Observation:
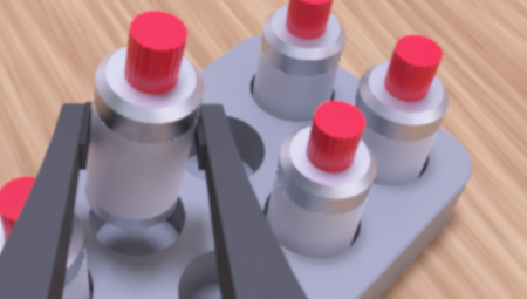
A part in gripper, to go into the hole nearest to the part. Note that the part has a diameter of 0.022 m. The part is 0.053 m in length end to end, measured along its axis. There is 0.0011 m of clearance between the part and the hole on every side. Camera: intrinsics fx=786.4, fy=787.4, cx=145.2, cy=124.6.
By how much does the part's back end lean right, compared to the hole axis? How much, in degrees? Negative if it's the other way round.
6
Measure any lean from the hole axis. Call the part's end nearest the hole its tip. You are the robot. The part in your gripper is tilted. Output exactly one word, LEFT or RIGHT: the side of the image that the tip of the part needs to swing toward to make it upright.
RIGHT
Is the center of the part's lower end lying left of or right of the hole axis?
left
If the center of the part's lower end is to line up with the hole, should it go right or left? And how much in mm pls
right, 1.5 mm
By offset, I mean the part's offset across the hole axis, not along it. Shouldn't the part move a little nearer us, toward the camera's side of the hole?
No
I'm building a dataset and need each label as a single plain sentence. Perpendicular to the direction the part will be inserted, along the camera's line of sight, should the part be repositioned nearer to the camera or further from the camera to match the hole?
It should be repositioned further from the camera.
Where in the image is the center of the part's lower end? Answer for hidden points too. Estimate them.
(130, 195)
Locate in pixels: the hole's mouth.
(137, 214)
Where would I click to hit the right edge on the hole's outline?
(185, 213)
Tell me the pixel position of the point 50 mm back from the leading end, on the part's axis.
(156, 41)
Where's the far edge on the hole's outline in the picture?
(136, 176)
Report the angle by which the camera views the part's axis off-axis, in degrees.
36°
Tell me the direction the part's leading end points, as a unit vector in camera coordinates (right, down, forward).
[-0.11, 0.65, 0.75]
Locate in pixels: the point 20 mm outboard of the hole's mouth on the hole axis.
(137, 164)
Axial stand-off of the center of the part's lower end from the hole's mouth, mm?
11.8 mm
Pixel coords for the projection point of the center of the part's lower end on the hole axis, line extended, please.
(137, 186)
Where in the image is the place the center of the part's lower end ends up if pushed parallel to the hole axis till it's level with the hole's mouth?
(131, 223)
